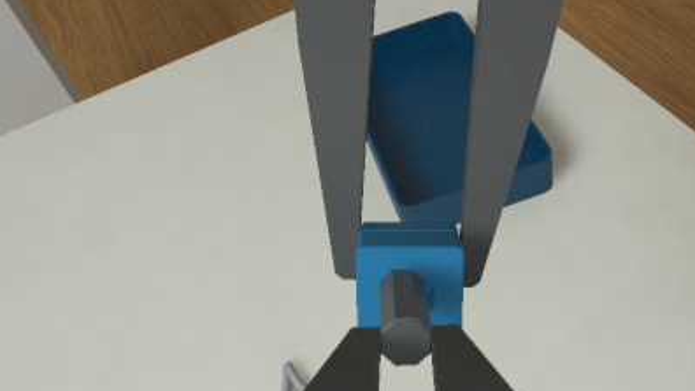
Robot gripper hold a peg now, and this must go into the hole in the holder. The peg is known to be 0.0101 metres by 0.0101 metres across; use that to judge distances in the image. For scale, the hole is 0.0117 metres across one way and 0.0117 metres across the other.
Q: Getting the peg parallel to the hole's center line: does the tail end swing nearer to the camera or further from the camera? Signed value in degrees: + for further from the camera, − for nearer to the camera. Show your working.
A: If it were straight, the peg would be seen about 20° from end-on
It's seen about 20° from end-on
Its tail end leans 20 - 20 = 0°
Answer: 0
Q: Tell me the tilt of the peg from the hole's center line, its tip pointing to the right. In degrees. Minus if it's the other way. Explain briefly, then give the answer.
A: Tip at [401, 288]
30 mm back along its center line: [406, 343]
If it were straight, that would be at [402, 343]
The difference has a component of 3.9 px to the right
At about 5.22 px/mm, that's 3.9 / 5.22 = 0.7 mm
Its tail end leans asin(0.7 / 30) = 1° that way, so its tip points to the left
Answer: -1
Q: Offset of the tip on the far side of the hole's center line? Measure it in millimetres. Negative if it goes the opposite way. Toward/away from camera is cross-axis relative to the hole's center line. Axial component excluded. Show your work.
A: Tip at [401, 288], hole at [409, 298]
Gap along the axis ≈ 3.1 mm
Pushed straight in, it lands at [401, 284]
Its miss has a component of 14.1 px nearer to the camera
Scale that way ≈ 3.98 px/mm
Offset = 14.1 / 3.98 = 3.5 mm
Answer: -3.5
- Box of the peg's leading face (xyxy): [381, 270, 421, 307]
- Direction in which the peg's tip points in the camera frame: [-0.07, -0.32, 0.94]
